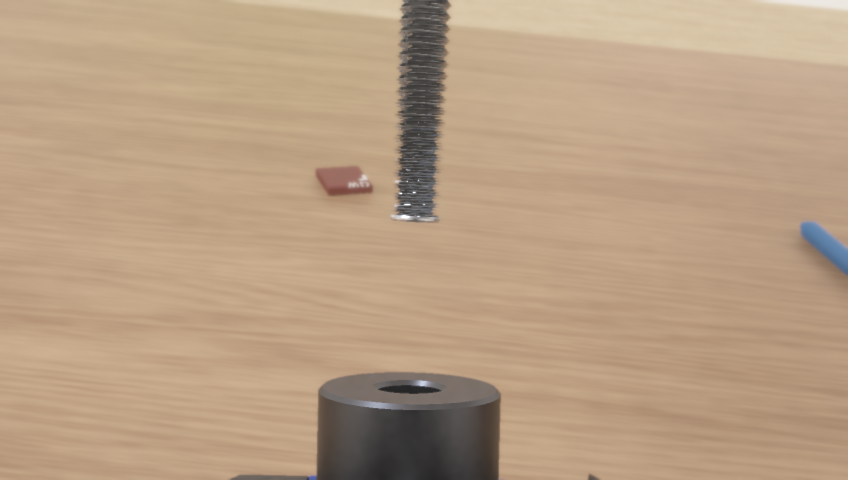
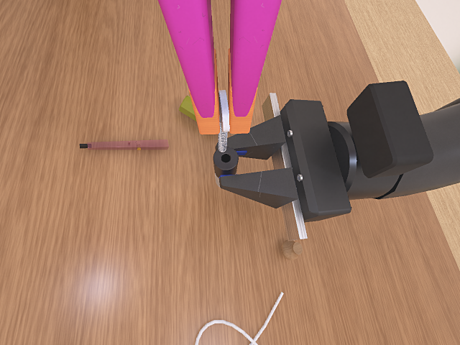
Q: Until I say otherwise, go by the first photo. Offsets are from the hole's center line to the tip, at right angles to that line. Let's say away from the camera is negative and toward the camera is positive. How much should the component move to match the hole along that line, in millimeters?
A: +2 mm
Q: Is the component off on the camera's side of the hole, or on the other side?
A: the other side
